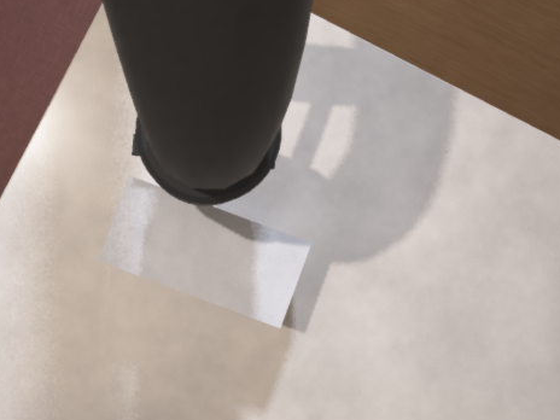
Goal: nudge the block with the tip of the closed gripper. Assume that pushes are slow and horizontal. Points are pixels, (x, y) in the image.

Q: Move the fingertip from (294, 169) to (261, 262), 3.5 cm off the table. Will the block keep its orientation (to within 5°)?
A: No
